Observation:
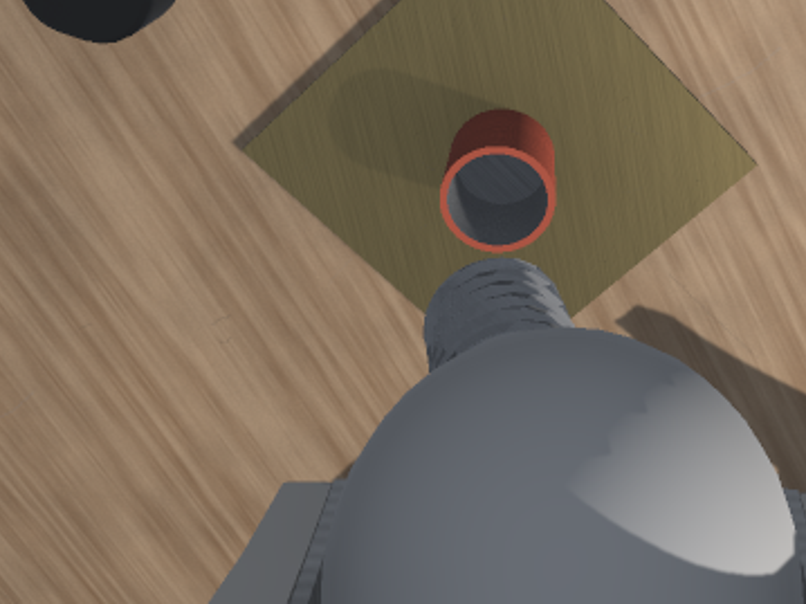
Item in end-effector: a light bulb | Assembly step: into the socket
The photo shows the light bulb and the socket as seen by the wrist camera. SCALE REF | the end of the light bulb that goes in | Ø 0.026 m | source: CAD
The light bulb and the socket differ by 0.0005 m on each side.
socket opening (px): [497, 200]
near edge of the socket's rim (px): [502, 154]
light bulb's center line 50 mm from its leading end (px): [548, 515]
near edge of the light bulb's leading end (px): [499, 259]
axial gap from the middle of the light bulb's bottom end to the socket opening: 83.2 mm
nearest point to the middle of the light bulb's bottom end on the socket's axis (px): [475, 393]
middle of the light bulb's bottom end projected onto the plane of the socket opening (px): [510, 145]

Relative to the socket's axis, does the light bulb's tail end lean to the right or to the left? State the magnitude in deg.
right, 11°

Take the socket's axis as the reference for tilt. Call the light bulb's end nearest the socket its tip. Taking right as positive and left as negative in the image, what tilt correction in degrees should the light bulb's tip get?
11°

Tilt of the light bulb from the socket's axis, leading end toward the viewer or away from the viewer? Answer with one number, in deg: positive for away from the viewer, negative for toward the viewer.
+2

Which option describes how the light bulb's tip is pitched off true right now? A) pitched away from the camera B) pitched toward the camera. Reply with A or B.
A

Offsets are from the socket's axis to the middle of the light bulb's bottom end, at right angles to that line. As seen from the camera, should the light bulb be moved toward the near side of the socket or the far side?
far

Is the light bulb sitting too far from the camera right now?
No

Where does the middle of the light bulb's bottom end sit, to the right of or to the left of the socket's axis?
right
